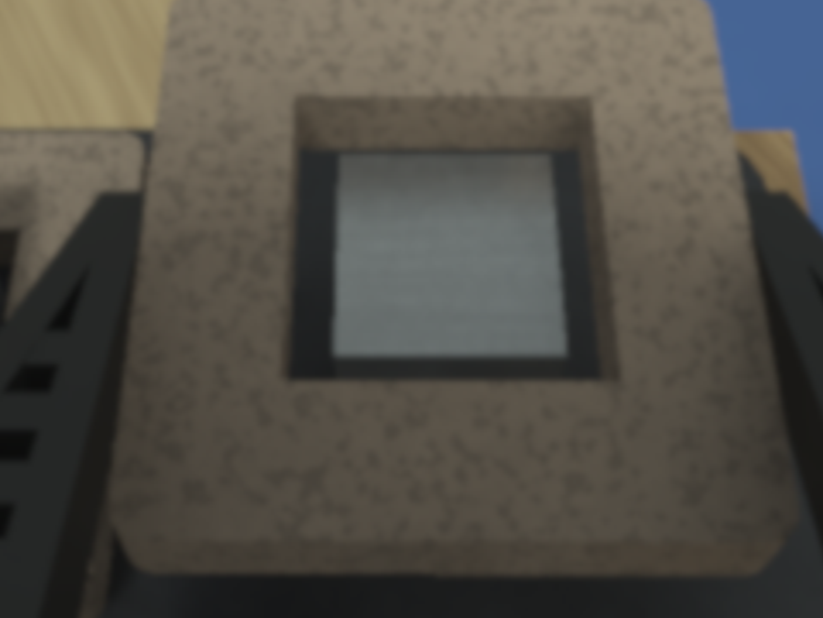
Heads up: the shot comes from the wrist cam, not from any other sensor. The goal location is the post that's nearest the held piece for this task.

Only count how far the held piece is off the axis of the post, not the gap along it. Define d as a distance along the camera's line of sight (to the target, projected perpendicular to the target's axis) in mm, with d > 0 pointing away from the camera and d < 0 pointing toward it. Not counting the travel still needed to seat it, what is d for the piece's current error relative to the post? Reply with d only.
-2.7
